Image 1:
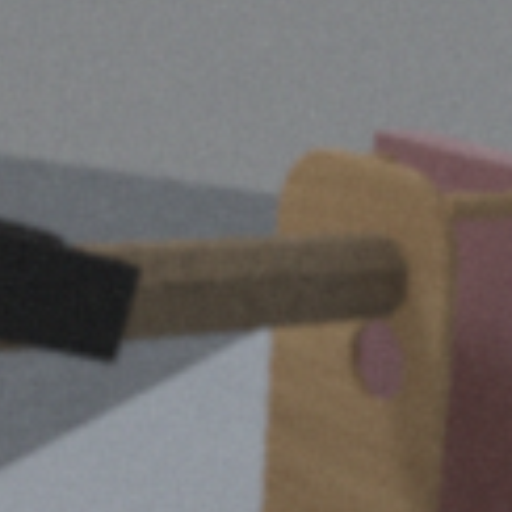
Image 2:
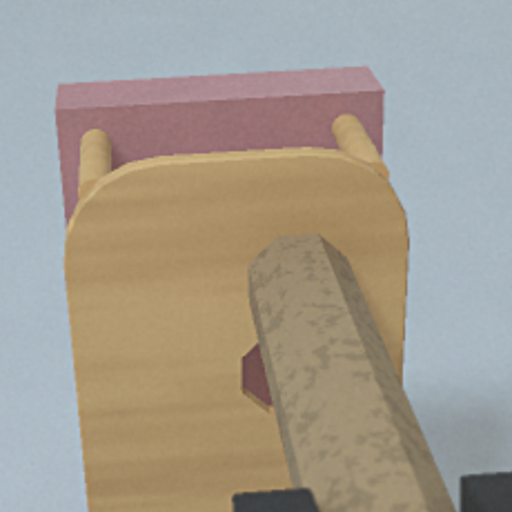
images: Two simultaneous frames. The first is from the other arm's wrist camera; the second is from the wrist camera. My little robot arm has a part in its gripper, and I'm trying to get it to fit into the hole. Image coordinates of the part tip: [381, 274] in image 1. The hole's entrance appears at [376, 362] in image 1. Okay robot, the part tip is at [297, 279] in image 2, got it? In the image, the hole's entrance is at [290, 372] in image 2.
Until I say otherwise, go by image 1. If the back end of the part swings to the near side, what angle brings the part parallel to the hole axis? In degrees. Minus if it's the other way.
0

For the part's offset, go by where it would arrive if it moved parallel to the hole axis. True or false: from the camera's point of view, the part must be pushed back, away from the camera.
True

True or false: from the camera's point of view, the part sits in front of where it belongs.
True

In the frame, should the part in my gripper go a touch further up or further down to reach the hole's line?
down

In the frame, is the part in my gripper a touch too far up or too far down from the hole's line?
up

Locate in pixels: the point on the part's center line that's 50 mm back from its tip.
[145, 290]

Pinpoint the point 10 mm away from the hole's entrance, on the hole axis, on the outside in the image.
[333, 367]

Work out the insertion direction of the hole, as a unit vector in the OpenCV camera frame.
[0.68, -0.14, 0.72]

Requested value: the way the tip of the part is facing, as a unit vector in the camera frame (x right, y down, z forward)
[0.68, -0.13, 0.72]

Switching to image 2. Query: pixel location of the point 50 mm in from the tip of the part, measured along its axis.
[363, 480]

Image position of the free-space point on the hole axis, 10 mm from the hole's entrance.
[300, 407]

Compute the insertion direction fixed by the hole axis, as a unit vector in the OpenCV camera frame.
[-0.07, -0.43, 0.90]

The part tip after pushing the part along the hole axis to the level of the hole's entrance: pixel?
[296, 276]

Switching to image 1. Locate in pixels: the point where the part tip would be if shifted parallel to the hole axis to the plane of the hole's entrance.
[385, 274]
